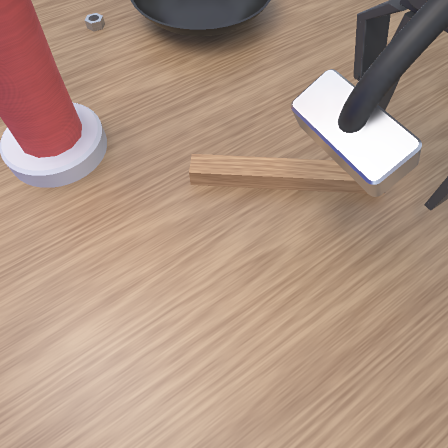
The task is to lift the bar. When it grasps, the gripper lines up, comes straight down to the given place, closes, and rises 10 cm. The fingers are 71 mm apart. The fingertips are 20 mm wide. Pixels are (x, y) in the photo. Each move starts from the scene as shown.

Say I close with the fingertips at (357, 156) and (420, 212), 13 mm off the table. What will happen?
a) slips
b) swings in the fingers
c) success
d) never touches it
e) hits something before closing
a

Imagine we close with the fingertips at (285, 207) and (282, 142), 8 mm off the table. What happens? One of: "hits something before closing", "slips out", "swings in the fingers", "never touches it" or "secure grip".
secure grip

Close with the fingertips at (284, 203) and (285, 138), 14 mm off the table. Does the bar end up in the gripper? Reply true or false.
true

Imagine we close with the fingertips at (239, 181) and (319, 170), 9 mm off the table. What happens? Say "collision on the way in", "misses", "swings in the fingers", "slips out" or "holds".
collision on the way in

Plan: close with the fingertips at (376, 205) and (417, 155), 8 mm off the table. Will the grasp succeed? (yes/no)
no

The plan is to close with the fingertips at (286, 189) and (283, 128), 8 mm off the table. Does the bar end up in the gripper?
Yes

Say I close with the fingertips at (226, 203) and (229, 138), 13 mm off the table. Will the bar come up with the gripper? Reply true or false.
true

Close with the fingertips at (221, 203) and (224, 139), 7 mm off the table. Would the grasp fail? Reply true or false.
false

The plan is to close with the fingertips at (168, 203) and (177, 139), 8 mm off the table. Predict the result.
The fingers miss it, and close on air.

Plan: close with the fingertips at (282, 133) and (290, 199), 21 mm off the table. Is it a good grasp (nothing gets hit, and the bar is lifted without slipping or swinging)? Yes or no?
No

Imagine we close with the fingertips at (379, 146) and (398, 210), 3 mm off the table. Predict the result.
It's held firmly, and lifts cleanly.
